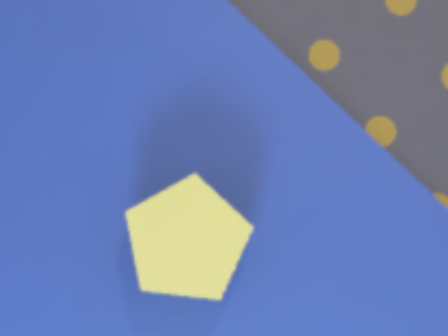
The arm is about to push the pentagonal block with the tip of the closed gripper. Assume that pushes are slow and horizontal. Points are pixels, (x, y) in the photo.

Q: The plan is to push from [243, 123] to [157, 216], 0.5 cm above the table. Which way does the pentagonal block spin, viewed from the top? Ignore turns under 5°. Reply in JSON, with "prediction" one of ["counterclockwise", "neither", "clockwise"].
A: {"prediction": "counterclockwise"}
